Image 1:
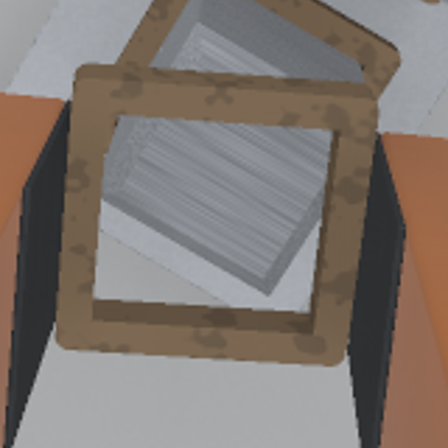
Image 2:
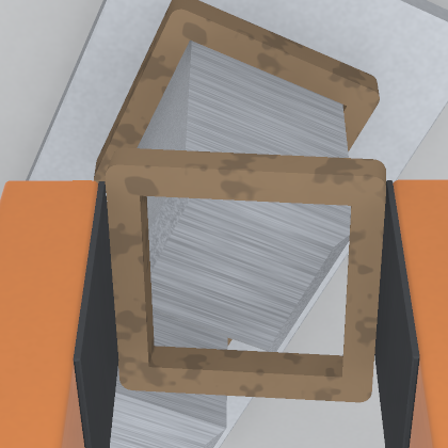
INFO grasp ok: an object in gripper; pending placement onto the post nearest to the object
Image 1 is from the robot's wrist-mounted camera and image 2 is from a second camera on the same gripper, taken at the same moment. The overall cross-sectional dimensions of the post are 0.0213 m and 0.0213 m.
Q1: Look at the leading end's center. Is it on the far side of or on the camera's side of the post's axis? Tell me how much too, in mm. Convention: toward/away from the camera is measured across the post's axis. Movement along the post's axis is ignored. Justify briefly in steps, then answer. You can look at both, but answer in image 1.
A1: Image 1: leading end at x=211, y=207, post at x=233, y=167
Image 2: leading end at x=248, y=269, post at x=232, y=275
Let g be the gap along the axis, d the offset away from image 1's camera, and s the offset to the right in image 1
s ≈ -1.9 mm
In image 1 it looks 4.1 mm out along the axis: 0.3 g + 0.95 d + 0.02 s = 4.1
In image 2 it looks -0.6 mm out along the axis: 0.63 g - 0.78 d + 0.03 s = -0.6
Solving: g = 3.3 mm, d = 3.3 mm
So: Far side, 3.3 mm

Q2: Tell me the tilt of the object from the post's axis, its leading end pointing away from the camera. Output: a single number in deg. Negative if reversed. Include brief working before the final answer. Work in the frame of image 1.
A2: Leading end at x=211, y=207
10 mm back along its center line: x=216, y=256
If it were straight, that would be at x=207, y=243
The difference has a component of 13.0 px away from the camera
At about 10.26 px/mm, that's 13.0 / 10.26 = 1.3 mm
Its tail end leans asin(1.3 / 10) = 7° that way, so its leading end points towards the camera
So: -7

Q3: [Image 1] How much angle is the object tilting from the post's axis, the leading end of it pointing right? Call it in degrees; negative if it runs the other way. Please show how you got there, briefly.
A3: Leading end at x=211, y=207
10 mm back along its center line: x=216, y=256
If it were straight, that would be at x=207, y=243
The difference has a component of 9.8 px right
At about 10.8 px/mm, that's 9.8 / 10.8 = 0.9 mm
Its tail end leans asin(0.9 / 10) = 5° that way, so its leading end points left
So: -5

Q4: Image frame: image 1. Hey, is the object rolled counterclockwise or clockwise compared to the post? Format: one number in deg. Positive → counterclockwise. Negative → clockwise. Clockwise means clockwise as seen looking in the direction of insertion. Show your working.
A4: Across its leading end, its midline runs from x=65, y=197 to x=356, y=217
Matched to the post, that would run from x=83, y=141 to x=334, y=271
So it's rolled about 25° counterclockwise
So: 25
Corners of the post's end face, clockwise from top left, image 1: x=203, y=52, x=351, y=140, x=262, y=279, x=117, y=194
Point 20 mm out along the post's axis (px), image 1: x=229, y=236
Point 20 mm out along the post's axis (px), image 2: x=231, y=397
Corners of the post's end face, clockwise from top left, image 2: x=193, y=193, x=334, y=246, x=267, y=348, x=134, y=303
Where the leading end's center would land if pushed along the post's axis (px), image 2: x=248, y=252
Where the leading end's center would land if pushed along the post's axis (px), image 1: x=212, y=197

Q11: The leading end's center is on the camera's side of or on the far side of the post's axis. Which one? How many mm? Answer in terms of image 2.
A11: Camera's side, 3.4 mm

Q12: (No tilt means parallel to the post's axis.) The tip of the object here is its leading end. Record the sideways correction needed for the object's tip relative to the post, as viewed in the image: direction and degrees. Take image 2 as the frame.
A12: Left, 5°

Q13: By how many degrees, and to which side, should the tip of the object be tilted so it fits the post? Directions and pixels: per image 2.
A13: 5° to the left
